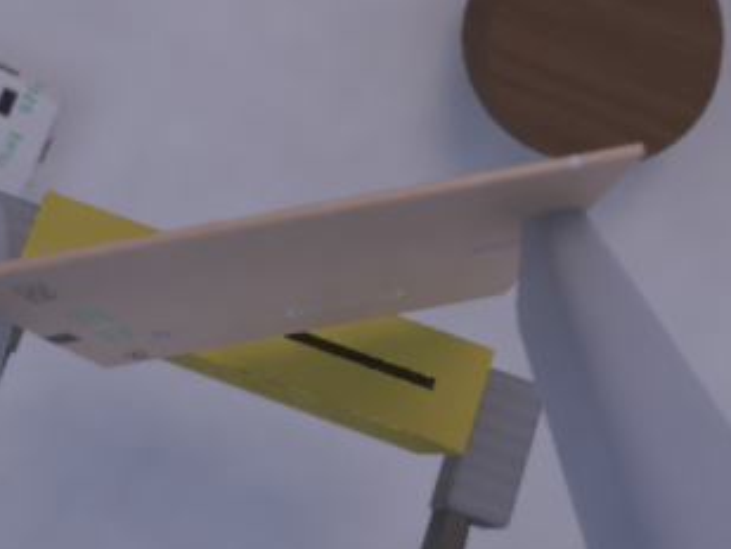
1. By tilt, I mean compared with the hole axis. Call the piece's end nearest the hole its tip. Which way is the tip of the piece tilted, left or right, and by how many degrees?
Right, 2 degrees
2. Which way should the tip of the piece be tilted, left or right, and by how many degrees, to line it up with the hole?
Left, 2 degrees
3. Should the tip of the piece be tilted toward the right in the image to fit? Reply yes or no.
no
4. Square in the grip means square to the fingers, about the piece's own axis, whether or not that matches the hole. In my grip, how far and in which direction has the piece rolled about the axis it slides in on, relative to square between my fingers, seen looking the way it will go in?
10° counterclockwise
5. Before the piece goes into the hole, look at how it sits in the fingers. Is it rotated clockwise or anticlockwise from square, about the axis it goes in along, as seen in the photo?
It's rotated anticlockwise from square.
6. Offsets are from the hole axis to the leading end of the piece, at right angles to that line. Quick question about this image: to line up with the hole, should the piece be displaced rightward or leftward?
It should be displaced leftward.
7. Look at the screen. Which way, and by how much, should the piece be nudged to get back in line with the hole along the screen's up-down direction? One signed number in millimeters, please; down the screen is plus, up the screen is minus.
-2.4 mm
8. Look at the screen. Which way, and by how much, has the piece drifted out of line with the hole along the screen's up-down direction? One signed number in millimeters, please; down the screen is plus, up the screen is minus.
+2.4 mm
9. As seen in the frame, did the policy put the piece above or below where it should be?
Below
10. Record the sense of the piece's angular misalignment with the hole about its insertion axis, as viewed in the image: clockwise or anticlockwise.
anticlockwise
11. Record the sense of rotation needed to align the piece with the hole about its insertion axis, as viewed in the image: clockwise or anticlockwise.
clockwise
